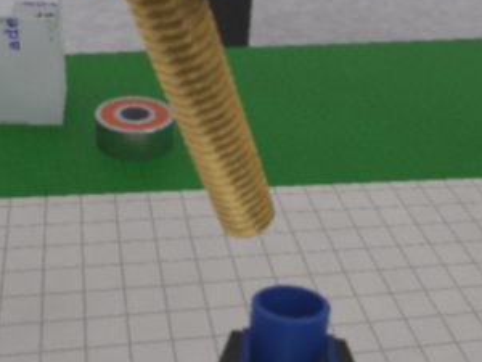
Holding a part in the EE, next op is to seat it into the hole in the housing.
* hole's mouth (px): (291, 301)
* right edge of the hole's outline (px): (324, 305)
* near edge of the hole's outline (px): (290, 317)
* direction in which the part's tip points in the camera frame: [0.21, 0.63, 0.75]
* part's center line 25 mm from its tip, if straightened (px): (258, 97)
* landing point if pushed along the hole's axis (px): (244, 264)
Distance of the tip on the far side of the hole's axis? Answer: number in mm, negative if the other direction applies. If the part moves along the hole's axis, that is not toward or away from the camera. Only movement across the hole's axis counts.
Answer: 15.1
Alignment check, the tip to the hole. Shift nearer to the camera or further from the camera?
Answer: nearer
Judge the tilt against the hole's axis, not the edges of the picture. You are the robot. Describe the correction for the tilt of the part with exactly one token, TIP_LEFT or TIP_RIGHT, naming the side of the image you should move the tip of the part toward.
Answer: TIP_LEFT
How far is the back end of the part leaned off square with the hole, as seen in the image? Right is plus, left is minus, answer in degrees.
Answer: -16°
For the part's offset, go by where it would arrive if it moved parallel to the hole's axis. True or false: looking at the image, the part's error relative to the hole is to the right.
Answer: False
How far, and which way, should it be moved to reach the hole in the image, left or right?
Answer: 10.2 mm right
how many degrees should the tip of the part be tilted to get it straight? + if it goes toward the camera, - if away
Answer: +30°
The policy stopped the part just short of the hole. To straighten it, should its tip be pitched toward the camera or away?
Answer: Its tip should be pitched toward the camera.
